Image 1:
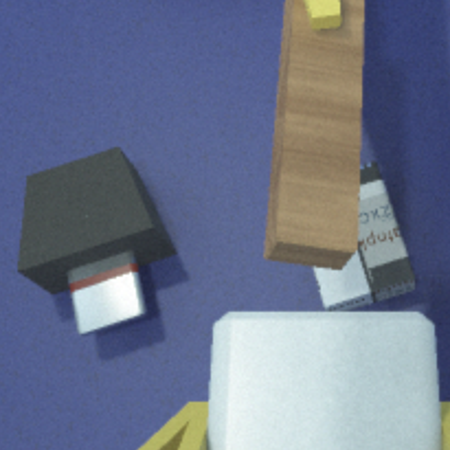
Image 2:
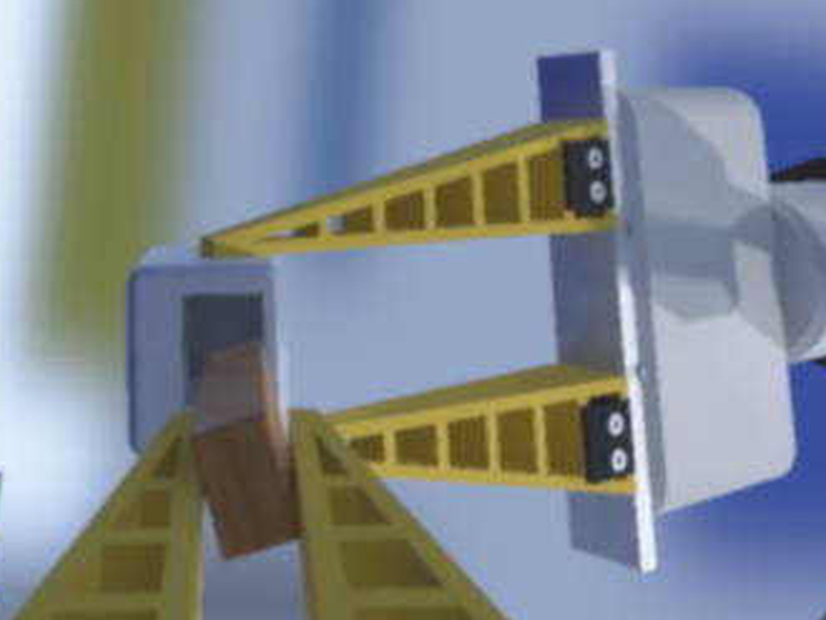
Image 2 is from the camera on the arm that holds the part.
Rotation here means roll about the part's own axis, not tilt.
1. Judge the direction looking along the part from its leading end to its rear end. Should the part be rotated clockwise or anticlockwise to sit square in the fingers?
anticlockwise
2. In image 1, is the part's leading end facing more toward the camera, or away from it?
toward
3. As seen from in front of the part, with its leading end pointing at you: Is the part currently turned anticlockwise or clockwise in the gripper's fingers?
clockwise
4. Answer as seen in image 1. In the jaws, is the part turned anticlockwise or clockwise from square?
clockwise
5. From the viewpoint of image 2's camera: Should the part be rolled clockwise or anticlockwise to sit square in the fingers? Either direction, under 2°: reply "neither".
clockwise
